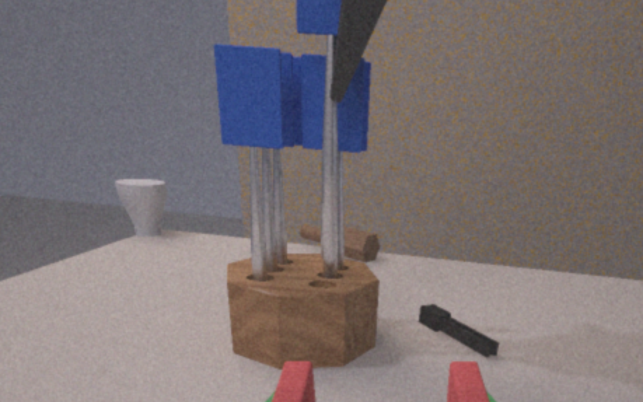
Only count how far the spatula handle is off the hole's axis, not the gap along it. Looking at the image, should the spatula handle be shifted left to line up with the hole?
Yes
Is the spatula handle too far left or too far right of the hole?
right
